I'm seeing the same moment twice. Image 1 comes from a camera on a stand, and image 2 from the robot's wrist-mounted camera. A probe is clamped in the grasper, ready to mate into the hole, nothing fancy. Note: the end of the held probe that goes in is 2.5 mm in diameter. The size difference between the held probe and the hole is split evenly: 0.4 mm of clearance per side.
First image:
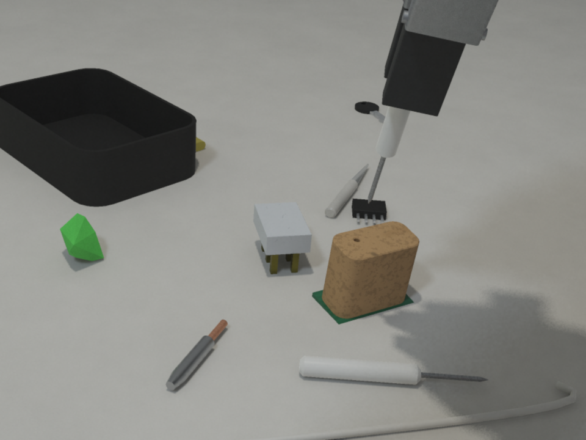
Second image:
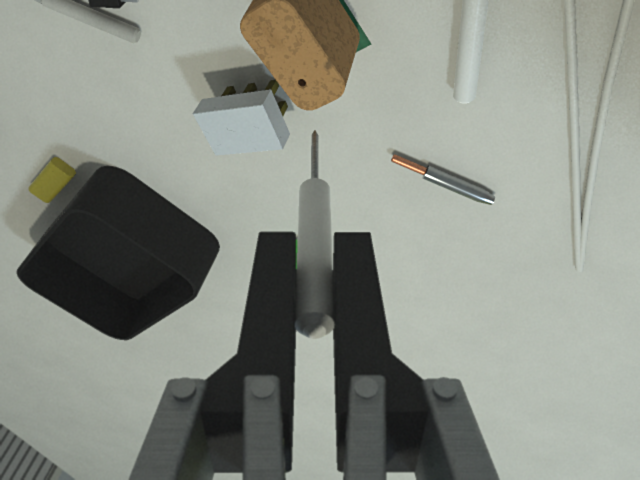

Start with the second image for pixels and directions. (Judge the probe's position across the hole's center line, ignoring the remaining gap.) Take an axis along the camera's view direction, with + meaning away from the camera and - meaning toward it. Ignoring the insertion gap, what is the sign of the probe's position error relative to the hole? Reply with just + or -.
-

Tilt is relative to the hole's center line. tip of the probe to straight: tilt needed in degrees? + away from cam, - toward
-7°

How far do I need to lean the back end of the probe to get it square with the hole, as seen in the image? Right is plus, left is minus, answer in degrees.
-9°

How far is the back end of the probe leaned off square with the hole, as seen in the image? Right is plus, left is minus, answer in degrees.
9°

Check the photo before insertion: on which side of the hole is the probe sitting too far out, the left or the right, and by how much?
The right, 10.4 mm

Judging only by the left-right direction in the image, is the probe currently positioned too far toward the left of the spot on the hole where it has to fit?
No

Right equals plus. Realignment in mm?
-10.4 mm
